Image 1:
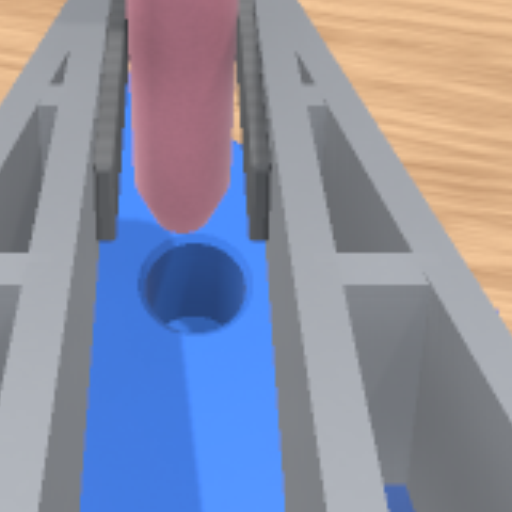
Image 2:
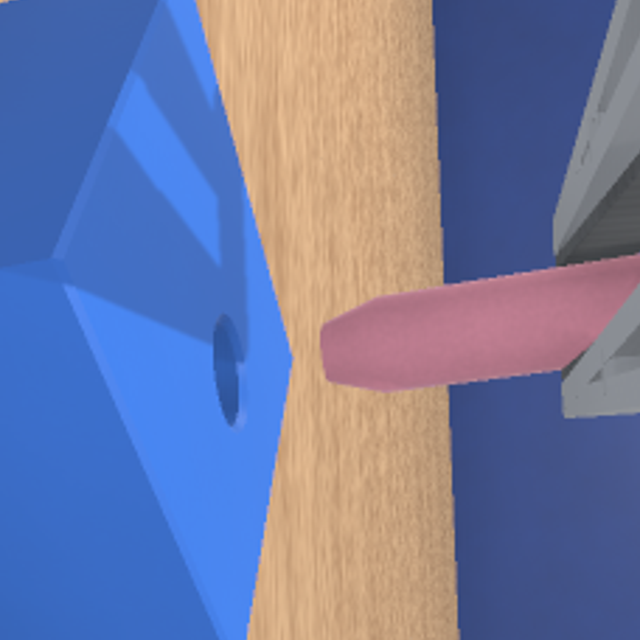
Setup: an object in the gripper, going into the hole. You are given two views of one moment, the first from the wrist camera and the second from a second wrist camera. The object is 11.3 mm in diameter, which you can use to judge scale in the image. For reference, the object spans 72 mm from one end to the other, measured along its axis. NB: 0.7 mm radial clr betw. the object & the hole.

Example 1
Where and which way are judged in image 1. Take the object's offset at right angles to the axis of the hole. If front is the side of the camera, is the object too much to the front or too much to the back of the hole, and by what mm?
Too much to the back, 3.1 mm.
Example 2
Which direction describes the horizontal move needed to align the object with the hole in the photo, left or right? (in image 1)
Right
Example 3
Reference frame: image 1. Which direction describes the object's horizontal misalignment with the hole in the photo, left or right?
Left
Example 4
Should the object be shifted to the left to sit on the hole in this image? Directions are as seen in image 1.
No
